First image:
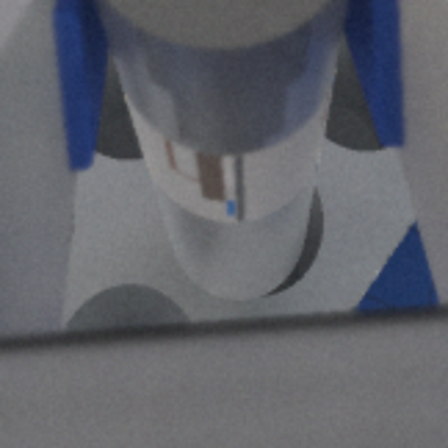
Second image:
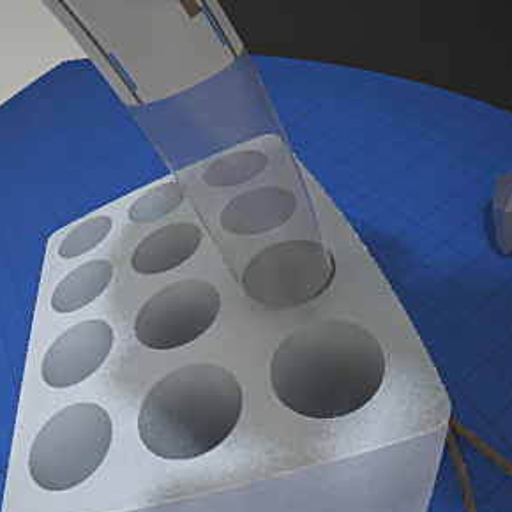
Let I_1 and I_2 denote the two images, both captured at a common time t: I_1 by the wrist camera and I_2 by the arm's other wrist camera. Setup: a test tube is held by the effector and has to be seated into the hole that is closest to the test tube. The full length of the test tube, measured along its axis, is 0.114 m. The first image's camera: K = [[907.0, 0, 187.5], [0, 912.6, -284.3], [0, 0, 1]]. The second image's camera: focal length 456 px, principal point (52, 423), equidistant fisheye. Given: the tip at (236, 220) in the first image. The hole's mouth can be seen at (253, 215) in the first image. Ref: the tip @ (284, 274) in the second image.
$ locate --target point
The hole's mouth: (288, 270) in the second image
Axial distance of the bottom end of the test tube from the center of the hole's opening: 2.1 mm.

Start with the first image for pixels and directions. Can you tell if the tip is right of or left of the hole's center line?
Left
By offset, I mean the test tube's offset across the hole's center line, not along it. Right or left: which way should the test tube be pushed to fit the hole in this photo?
It should be pushed to the right.
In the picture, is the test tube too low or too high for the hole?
It's too low in the picture.
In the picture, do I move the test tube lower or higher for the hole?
Move it higher in the picture.
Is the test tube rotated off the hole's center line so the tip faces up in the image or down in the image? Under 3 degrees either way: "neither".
neither
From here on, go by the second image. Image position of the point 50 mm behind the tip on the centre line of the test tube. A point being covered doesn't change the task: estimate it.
(198, 99)
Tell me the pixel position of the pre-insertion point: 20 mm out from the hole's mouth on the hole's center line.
(265, 209)
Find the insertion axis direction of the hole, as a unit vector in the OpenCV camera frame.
[0.58, 0.50, 0.64]
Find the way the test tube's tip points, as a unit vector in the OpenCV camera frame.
[0.61, 0.46, 0.65]
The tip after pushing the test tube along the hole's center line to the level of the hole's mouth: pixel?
(286, 280)
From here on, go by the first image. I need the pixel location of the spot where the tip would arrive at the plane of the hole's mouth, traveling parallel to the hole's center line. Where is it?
(236, 223)
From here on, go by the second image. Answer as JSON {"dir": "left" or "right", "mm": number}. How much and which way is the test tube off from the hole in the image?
{"dir": "left", "mm": 1}
